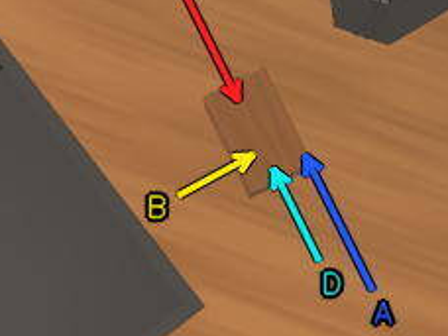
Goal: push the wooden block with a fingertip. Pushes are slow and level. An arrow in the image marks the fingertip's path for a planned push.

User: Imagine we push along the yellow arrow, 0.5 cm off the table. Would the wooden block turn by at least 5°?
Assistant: Yes
